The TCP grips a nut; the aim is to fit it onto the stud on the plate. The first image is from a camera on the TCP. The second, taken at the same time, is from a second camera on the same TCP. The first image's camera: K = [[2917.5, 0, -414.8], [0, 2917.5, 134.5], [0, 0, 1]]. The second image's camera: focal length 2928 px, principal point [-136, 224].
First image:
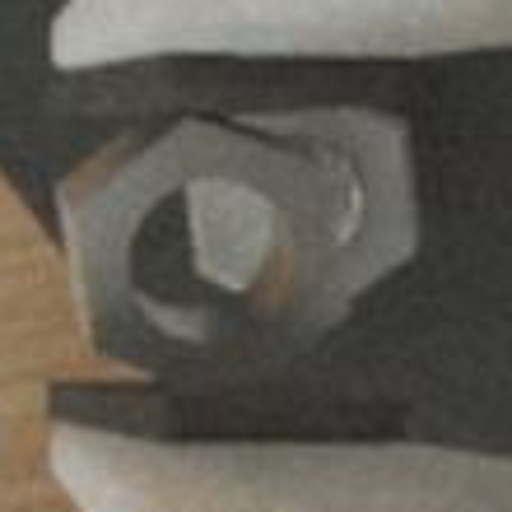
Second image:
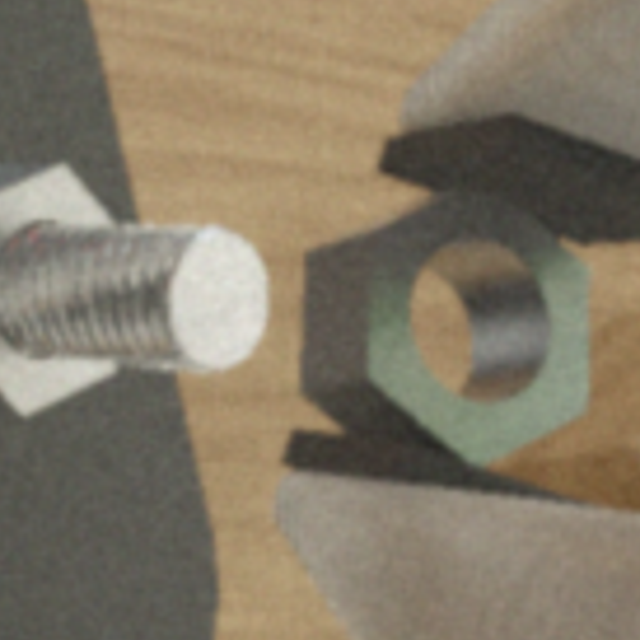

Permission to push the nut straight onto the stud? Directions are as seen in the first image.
No. Tilt the nut's tail end 17.2° left and 6.0° up in the image, pivoting on its leading end. Shift the nut 2.6 mm right and 0.8 mm down in the image. Then guide it straight on.
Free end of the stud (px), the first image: [267, 226]
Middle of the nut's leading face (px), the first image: [189, 232]
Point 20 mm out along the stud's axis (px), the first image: [216, 268]
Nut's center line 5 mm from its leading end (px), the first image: [204, 253]
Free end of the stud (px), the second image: [220, 300]
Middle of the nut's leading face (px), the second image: [405, 340]
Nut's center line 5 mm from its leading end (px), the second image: [460, 326]
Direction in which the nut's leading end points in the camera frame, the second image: [-0.39, 0.18, 0.90]
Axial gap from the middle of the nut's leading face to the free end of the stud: 11.3 mm
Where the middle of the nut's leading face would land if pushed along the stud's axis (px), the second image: [248, 329]
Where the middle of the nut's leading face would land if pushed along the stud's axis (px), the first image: [219, 211]
